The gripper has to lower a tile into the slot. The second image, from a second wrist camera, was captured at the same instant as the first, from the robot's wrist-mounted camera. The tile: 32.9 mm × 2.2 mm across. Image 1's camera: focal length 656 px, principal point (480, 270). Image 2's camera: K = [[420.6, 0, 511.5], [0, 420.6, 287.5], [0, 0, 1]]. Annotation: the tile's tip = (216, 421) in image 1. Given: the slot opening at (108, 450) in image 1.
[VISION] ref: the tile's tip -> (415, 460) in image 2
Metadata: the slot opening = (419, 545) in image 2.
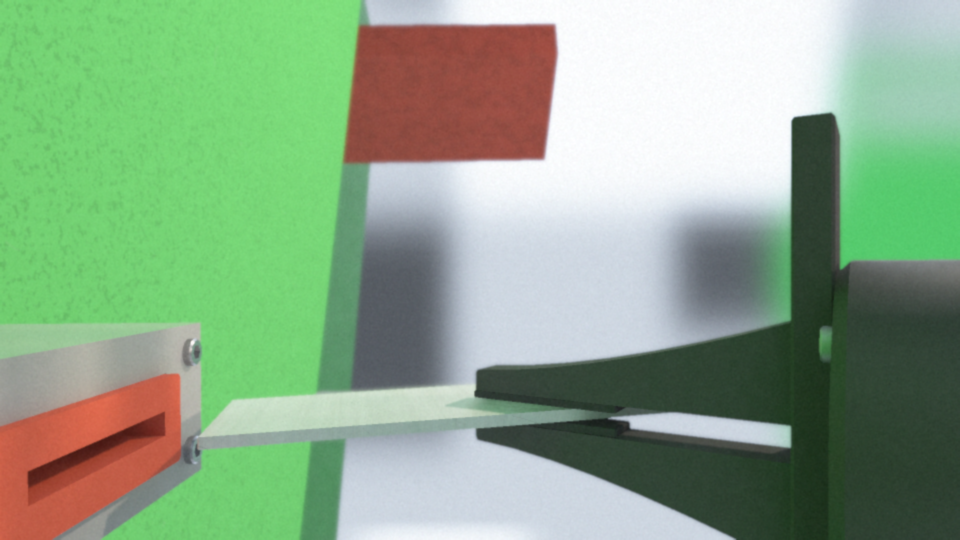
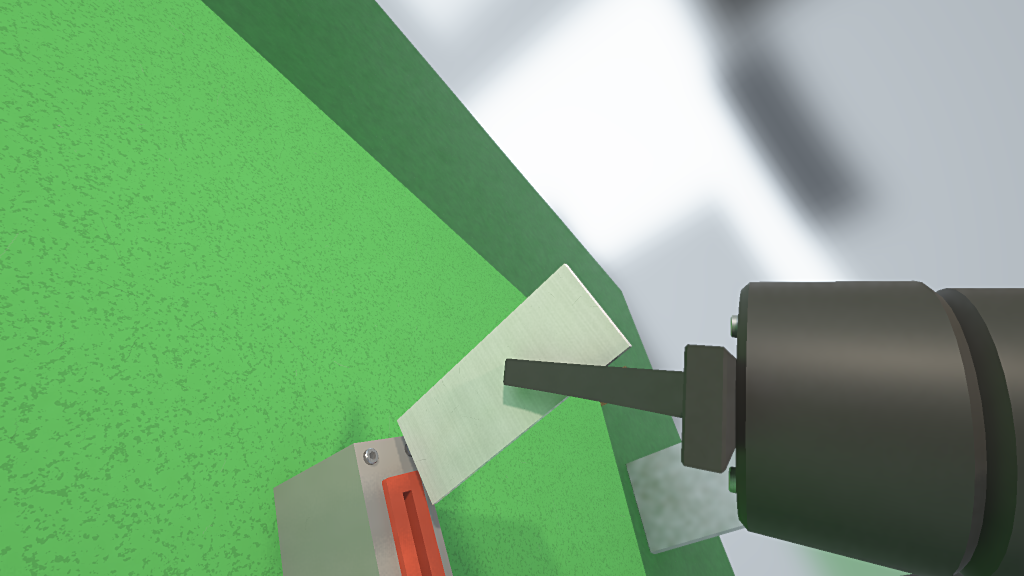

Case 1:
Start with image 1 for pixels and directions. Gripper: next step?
Tilt the tile's back end 4° toward the bottom of the picture and 11° toward the viewer, pivoting on its tip. Shift the tile 5 mm toward the bottom of the picture and 26 mm toward the viewer. Then guide it straight in.
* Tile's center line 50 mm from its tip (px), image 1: (473, 403)
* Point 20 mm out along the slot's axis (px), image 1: (239, 449)
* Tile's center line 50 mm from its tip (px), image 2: (510, 377)
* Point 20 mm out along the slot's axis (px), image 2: (463, 528)
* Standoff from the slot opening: 6 mm
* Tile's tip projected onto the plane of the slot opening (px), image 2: (404, 465)
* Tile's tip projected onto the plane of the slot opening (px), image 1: (187, 422)
